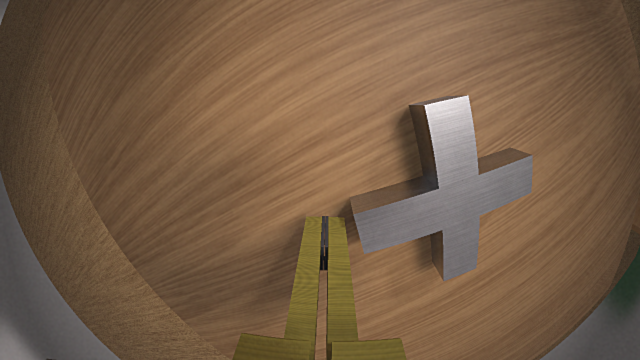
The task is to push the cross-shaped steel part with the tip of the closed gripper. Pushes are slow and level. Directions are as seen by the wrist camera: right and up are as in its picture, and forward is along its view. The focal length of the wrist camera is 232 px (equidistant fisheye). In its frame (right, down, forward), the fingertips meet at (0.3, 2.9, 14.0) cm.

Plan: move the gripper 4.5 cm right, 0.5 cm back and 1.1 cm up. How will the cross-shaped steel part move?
It slides along with almost no turn.

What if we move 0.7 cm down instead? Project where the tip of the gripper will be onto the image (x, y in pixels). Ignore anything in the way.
(324, 238)

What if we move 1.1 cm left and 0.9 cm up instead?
(307, 212)

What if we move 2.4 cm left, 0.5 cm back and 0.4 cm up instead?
(284, 221)

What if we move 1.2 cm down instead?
(324, 245)

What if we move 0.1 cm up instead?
(324, 225)

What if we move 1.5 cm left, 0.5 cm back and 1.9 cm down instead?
(300, 257)
